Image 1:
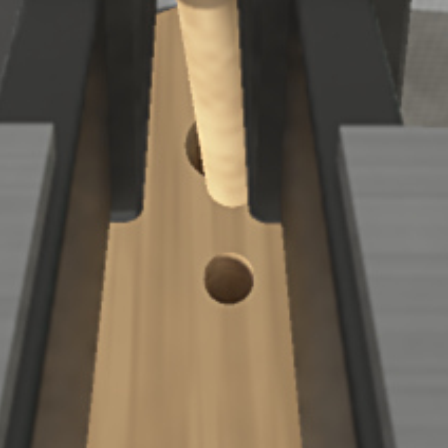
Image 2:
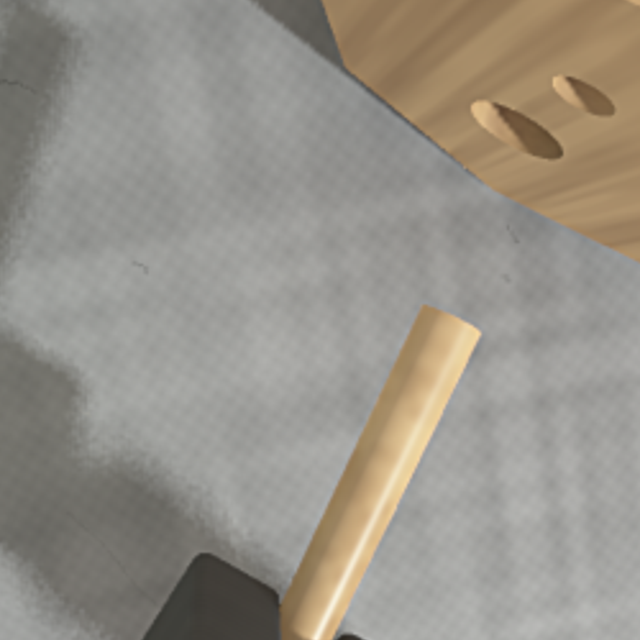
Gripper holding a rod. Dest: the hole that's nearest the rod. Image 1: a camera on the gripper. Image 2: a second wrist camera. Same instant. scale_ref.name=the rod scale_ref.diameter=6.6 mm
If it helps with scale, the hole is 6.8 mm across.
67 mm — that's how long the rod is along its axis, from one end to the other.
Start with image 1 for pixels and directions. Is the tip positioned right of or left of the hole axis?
right

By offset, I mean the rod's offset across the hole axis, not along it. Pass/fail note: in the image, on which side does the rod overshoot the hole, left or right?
Right
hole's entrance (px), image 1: [228, 278]
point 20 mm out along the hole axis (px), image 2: [480, 290]
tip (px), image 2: [451, 319]

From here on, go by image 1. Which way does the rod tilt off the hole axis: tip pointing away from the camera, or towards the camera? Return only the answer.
towards

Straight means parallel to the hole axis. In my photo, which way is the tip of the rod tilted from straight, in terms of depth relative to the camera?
Toward the camera
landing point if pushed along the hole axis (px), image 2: [572, 90]
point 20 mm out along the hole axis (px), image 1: [224, 199]
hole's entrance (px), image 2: [583, 96]
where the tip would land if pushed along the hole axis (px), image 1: [237, 275]
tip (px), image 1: [233, 180]
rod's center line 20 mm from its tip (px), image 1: [219, 76]

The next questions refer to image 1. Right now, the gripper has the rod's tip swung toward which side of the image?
Right

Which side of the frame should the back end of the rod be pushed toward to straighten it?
Right

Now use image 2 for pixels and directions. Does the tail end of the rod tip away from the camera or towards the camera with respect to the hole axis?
away
